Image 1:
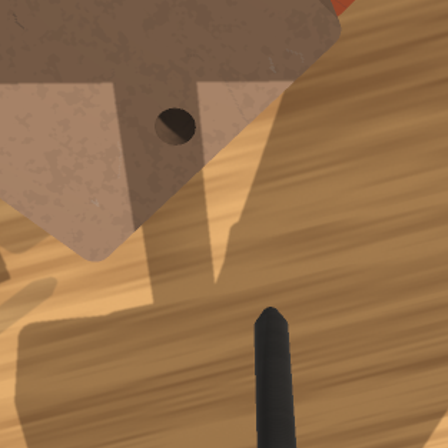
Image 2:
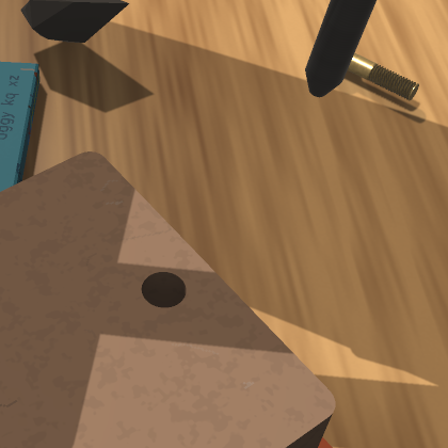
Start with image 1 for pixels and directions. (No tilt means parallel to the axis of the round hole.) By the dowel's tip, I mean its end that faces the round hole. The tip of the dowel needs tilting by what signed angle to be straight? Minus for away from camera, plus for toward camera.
-5.7°
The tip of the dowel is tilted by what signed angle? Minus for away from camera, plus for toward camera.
+5.7°
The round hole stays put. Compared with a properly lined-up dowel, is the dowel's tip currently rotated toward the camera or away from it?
The tip is rotated 5.7° toward the camera.
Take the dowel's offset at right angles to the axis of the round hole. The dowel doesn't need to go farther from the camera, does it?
No, it doesn't.
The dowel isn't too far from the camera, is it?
Yes, it is.
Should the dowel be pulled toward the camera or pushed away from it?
pulled
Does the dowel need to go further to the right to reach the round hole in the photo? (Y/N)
N
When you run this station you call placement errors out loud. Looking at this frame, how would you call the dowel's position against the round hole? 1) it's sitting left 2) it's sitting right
2
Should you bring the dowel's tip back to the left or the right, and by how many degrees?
The left, 2.5°
